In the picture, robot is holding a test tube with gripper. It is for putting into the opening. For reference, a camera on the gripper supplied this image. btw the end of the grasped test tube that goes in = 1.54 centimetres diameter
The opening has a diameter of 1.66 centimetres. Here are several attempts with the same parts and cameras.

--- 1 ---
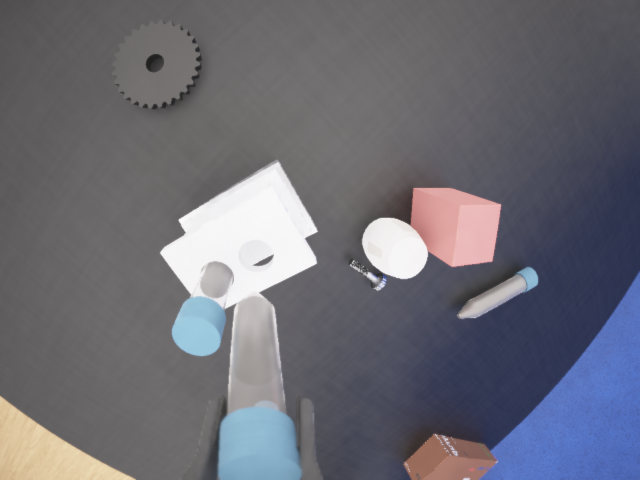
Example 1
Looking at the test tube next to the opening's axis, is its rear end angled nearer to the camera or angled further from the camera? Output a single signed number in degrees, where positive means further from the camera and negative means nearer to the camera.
-2.9
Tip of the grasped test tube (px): [254, 295]
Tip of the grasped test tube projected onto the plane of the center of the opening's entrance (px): [258, 269]

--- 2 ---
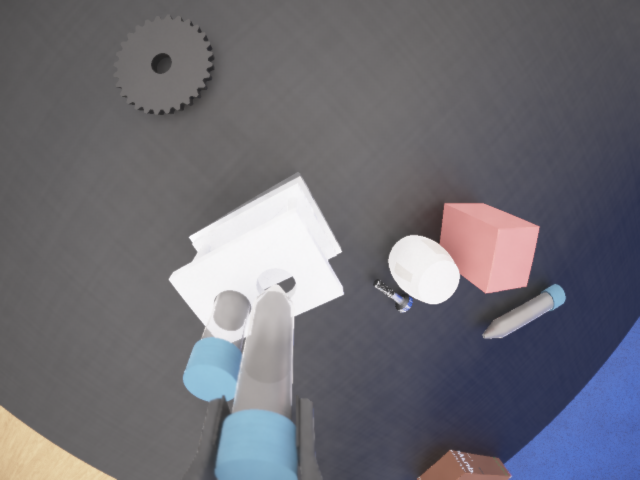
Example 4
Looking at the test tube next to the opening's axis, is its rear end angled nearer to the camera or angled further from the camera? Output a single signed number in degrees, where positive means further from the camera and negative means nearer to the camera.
0.0
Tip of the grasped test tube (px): [275, 288]
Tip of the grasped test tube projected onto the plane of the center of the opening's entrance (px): [276, 285]

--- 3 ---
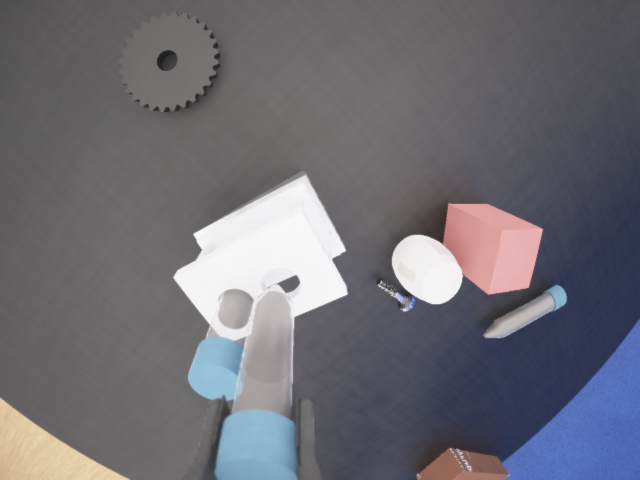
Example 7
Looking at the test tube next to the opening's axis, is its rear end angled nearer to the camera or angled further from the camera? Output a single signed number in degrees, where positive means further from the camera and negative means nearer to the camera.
-1.0
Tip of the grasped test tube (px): [275, 288]
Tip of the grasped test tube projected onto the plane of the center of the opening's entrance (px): [276, 284]

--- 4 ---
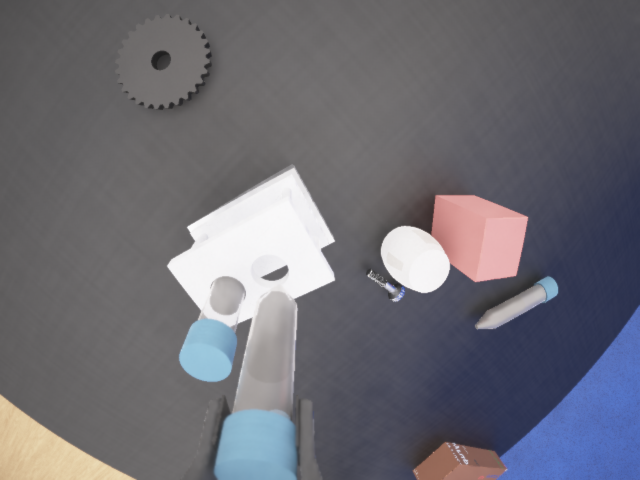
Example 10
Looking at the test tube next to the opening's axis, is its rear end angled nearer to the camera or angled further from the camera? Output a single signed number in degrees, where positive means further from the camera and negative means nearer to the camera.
-0.2
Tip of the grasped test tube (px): [279, 288]
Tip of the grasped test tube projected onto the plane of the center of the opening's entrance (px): [280, 275]
